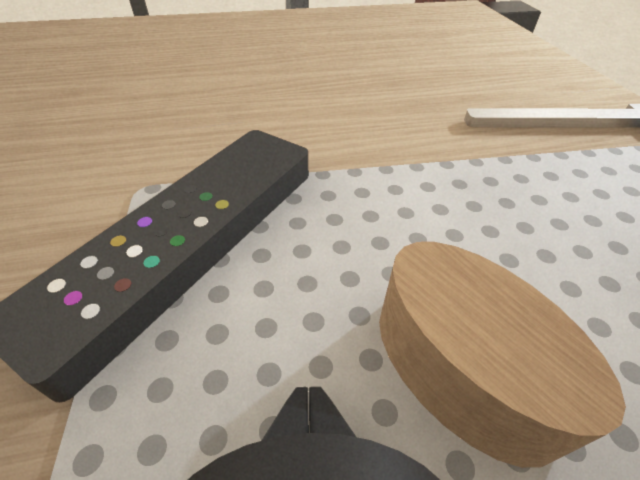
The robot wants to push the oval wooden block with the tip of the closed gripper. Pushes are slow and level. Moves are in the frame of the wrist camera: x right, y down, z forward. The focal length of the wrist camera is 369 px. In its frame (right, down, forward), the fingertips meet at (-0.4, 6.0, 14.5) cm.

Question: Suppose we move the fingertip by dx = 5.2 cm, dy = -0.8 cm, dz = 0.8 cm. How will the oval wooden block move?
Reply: It slides along with almost no turn.

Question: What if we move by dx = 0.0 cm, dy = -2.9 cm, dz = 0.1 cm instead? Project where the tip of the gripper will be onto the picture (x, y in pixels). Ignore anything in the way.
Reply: (308, 318)
